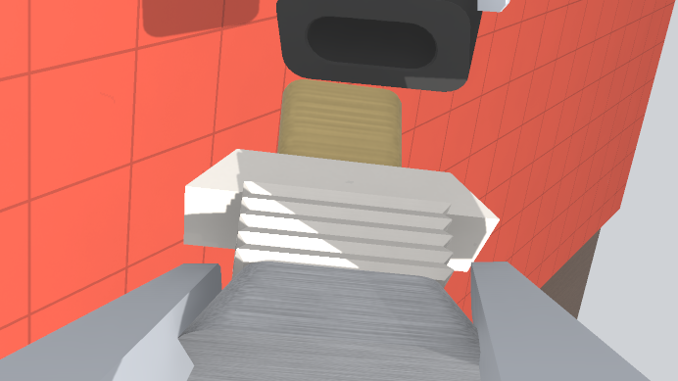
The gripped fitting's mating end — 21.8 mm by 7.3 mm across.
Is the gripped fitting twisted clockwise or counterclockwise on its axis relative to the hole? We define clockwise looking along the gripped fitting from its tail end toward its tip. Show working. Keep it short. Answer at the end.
Across its tip, its midline runs from (287, 88) to (397, 102)
Matched to the hole, that would run from (287, 97) to (398, 93)
So it's rolled about 15° clockwise
So: Clockwise
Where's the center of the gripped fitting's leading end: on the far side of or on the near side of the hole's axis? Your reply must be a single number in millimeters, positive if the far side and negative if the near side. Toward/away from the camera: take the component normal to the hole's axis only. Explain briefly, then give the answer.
Tip at (342, 95), hole at (370, 44)
Gap along the axis ≈ 10.9 mm
Pushed straight in, it lands at (356, 60)
Its miss has a component of 20.3 px to the far side
Scale that way ≈ 4.17 px/mm
Offset = 20.3 / 4.17 = 4.9 mm
So: 4.9
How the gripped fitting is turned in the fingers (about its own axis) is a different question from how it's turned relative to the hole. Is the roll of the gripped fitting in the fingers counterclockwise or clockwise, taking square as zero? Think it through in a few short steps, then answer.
Across its tip, its midline runs from (287, 88) to (397, 102)
Square in the fingers, that would run from (287, 96) to (398, 94)
So it's rolled about 14° clockwise
So: Clockwise
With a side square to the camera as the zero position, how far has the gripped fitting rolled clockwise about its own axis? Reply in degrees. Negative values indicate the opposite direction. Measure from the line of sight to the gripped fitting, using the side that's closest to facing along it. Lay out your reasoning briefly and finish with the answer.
Across its tip, its midline runs from (287, 88) to (397, 102)
Square to the camera, that would run from (286, 92) to (398, 98)
So it's rolled about 7° clockwise
So: 7
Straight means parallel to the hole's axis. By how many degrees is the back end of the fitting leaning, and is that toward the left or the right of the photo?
15°, toward the right.
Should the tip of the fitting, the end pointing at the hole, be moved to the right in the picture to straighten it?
Yes
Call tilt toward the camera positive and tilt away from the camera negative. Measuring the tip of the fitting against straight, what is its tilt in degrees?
+11°
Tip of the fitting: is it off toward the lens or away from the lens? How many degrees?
Toward the lens, 11°
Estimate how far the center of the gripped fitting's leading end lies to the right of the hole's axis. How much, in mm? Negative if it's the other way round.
-1.4
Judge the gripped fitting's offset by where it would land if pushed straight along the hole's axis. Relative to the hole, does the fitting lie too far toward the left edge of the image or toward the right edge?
It lies too far toward the left edge.
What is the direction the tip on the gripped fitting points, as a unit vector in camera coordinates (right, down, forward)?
[0.02, -0.82, 0.58]
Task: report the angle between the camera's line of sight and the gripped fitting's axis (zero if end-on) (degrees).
54
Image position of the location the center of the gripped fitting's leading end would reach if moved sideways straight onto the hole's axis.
(357, 78)
